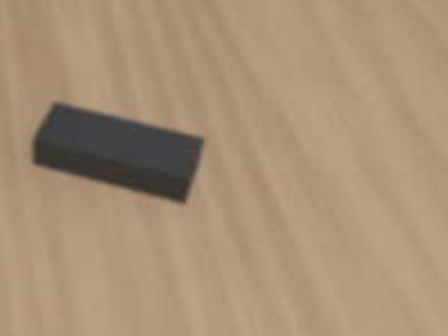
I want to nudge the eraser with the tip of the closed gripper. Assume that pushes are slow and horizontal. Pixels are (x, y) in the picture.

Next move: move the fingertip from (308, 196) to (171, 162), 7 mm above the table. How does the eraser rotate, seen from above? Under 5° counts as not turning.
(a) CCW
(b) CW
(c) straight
c
